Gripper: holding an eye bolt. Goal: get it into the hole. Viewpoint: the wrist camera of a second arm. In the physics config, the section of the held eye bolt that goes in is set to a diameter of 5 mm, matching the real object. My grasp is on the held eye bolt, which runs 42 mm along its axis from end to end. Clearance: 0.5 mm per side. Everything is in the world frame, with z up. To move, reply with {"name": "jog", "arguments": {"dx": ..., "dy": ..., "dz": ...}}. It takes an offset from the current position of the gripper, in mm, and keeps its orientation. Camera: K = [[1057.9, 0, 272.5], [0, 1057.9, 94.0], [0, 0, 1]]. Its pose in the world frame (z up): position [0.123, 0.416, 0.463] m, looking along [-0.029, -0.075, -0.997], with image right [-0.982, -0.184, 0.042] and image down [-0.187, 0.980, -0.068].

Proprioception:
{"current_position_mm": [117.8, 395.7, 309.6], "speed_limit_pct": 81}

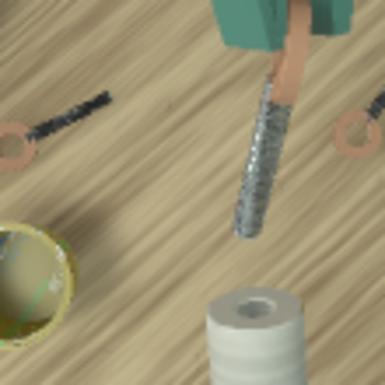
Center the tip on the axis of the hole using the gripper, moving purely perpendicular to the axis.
{"name": "jog", "arguments": {"dx": -1.5, "dy": 4.1, "dz": 12.3}}
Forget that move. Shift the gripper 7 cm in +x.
{"name": "jog", "arguments": {"dx": 70.0, "dy": 0.0, "dz": 0.0}}
